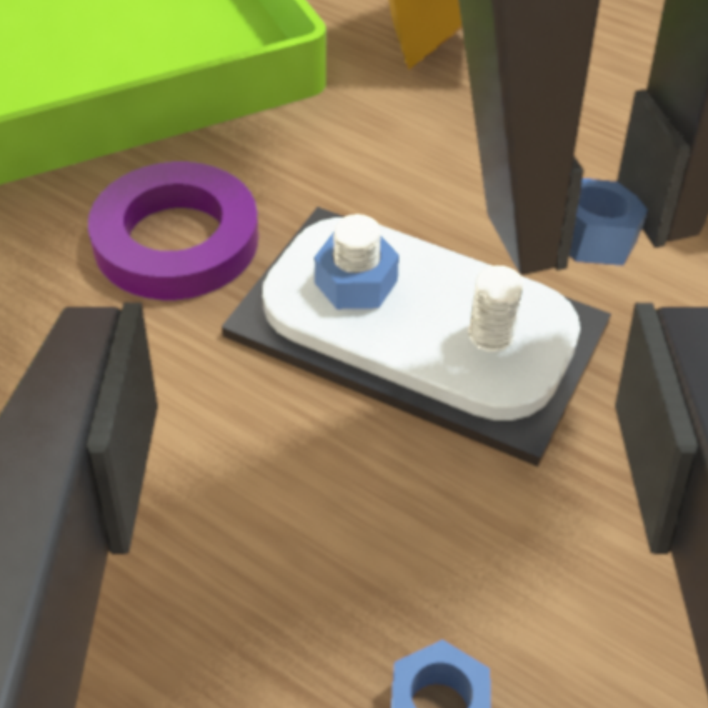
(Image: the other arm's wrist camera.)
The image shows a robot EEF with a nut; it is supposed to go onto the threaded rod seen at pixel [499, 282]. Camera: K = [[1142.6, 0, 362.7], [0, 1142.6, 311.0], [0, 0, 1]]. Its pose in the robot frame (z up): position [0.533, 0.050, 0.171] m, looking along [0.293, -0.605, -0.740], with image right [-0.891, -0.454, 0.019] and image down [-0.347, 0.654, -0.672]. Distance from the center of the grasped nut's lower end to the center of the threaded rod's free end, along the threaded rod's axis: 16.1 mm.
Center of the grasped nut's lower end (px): [589, 239]
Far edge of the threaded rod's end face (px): [503, 265]
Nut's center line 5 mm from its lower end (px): [596, 217]
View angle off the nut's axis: 58 degrees
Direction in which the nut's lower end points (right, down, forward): [-0.14, 0.78, 0.61]
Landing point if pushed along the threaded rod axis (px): [576, 298]
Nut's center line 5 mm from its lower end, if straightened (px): [594, 220]
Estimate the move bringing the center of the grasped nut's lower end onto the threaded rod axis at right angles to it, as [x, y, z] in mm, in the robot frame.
[15.1, 3.1, 0.0]
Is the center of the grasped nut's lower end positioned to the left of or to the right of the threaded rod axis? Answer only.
Right
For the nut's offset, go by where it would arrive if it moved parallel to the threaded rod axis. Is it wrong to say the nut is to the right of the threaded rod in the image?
No
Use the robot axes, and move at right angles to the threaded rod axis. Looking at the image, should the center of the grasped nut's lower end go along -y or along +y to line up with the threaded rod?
+y
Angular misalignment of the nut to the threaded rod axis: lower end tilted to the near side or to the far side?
Near side
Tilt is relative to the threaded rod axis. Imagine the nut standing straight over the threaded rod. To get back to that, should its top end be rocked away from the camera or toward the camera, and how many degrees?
Toward the camera, 11 degrees.
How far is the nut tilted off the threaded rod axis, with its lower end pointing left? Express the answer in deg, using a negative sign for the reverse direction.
5
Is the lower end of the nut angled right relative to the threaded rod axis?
No
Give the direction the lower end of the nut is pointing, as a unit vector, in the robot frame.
[0.04, 0.20, -0.98]
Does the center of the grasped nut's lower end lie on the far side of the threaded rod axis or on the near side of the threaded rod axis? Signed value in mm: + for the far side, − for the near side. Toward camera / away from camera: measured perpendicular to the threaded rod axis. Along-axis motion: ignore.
-0.5
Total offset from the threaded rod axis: 15.5 mm
